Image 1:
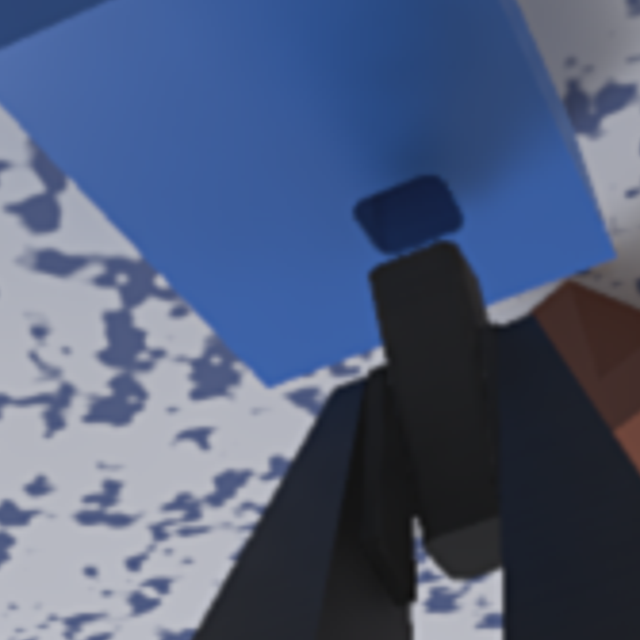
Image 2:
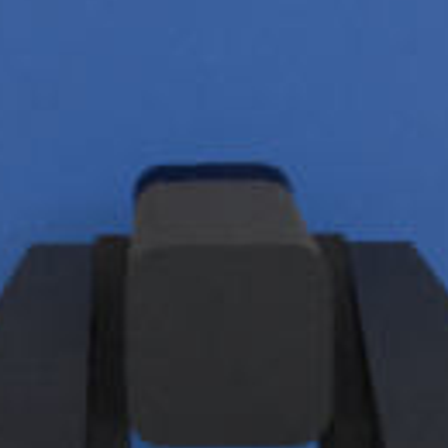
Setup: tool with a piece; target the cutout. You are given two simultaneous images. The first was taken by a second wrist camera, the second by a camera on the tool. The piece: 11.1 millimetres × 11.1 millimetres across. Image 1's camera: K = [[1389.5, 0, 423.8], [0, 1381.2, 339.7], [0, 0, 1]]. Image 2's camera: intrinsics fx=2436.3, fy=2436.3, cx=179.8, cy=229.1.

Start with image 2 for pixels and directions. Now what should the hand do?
It's lined up and straight, so push it straight in.
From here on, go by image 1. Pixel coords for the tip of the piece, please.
[424, 279]
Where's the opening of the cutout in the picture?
[409, 216]
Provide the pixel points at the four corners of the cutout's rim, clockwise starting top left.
[347, 206], [437, 170], [470, 226], [384, 259]
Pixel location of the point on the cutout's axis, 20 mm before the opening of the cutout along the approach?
[440, 348]
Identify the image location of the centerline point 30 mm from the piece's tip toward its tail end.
[476, 500]
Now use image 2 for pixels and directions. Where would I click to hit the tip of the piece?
[215, 262]
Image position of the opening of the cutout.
[212, 244]
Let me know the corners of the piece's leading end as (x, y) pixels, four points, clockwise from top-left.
[133, 182], [296, 181], [296, 341], [135, 342]
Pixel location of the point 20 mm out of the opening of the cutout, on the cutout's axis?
[219, 282]
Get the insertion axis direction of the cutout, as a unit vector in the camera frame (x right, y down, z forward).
[-0.01, -0.12, 0.99]
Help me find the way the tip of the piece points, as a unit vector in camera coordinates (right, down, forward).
[-0.01, -0.12, 0.99]
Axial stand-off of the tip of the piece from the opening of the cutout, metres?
0.010 m
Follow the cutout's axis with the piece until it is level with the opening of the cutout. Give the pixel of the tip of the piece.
[212, 244]
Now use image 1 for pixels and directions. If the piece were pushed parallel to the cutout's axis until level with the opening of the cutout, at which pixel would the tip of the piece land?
[410, 216]
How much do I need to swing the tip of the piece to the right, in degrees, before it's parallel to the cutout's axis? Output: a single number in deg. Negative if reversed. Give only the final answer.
+0.2
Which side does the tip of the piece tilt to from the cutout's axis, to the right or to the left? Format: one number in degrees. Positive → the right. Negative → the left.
-0.2
